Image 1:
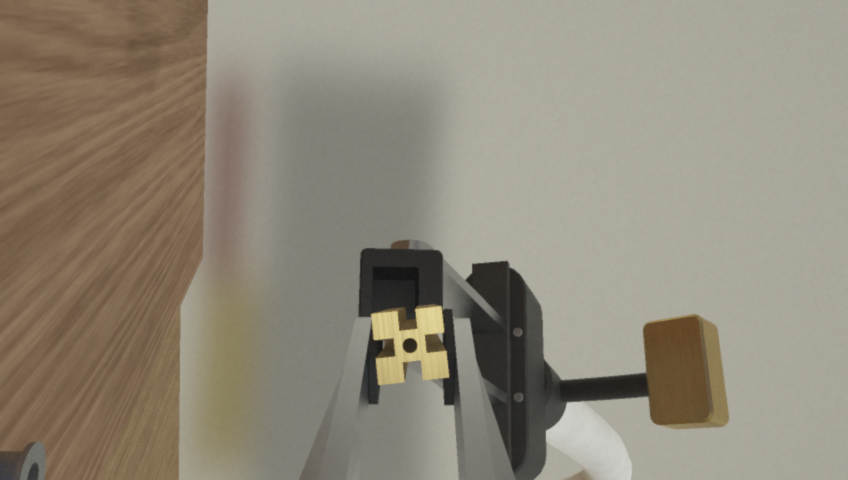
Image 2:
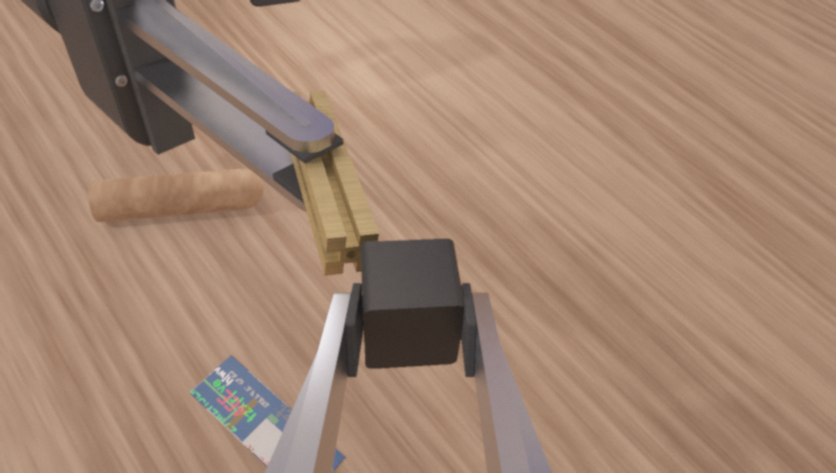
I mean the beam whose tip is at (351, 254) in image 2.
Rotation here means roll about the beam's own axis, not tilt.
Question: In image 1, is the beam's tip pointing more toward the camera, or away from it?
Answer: Away
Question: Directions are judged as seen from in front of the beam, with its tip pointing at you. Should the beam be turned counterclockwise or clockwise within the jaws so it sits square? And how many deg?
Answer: Counterclockwise, 7°
